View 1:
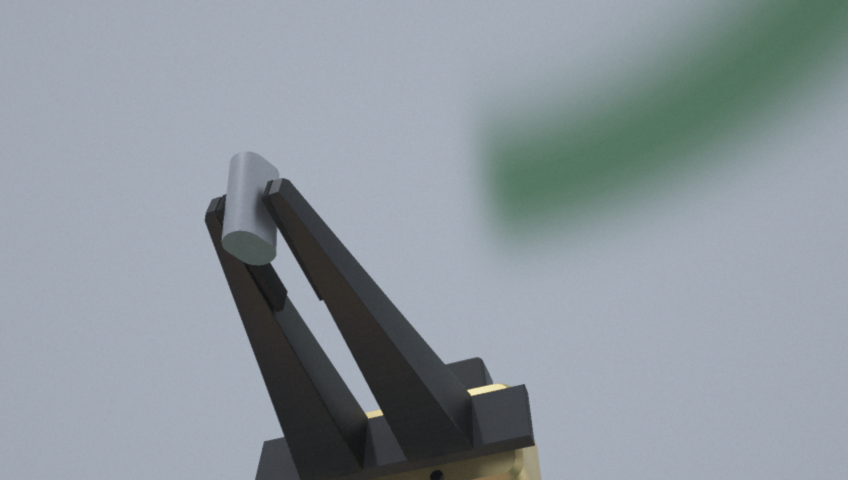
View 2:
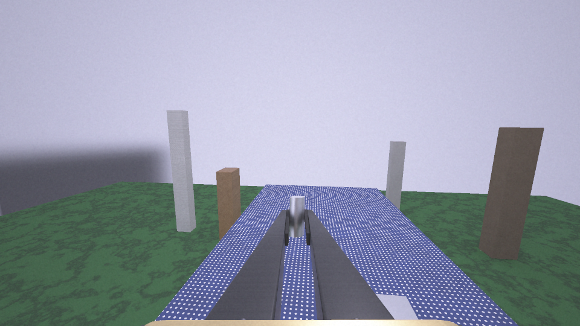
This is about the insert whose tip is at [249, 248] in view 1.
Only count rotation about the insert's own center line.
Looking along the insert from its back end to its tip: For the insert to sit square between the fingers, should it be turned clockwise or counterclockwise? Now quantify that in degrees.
counterclockwise, 16°
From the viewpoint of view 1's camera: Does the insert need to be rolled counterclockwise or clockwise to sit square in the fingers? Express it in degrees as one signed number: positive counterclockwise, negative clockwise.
-16
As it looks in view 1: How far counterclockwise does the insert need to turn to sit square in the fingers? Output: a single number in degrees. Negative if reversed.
-16
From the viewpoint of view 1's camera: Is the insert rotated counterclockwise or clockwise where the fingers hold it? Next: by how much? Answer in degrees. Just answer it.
counterclockwise, 16°
